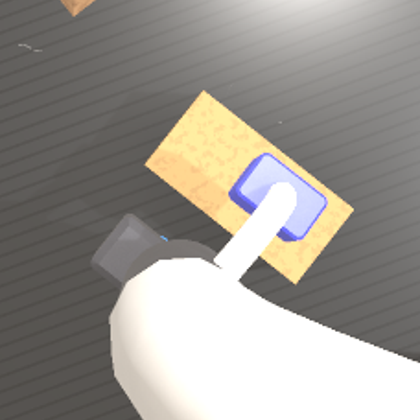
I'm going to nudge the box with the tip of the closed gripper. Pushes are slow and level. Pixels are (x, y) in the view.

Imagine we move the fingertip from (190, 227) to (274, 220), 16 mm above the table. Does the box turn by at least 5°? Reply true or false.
true
